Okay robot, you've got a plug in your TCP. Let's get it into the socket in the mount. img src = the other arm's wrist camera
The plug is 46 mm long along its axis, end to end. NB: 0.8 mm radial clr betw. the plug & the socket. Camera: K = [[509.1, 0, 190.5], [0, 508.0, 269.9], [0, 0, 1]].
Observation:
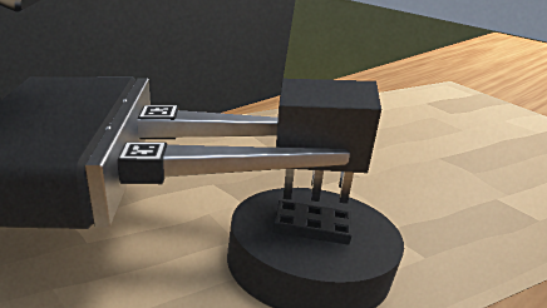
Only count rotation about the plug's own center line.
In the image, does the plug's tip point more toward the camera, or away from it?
away
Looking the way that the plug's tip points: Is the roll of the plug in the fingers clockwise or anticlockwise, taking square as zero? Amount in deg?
6° clockwise
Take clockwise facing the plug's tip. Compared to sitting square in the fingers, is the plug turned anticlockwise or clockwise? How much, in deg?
6° anticlockwise
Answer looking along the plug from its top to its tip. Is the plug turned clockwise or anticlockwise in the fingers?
clockwise
